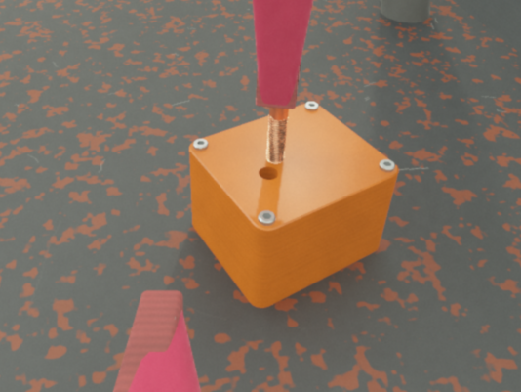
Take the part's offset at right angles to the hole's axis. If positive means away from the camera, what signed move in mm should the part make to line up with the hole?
-9.1 mm
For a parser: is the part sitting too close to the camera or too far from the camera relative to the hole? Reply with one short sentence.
It is too far from the camera.
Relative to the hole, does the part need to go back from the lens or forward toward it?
Forward toward the lens, 9.1 mm.
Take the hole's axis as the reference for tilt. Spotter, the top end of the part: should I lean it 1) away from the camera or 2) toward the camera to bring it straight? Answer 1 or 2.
1
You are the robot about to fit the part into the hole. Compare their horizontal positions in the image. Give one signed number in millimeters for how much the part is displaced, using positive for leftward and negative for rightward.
-2.4 mm
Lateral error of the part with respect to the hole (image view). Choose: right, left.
Right
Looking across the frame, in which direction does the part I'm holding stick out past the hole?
To the right.
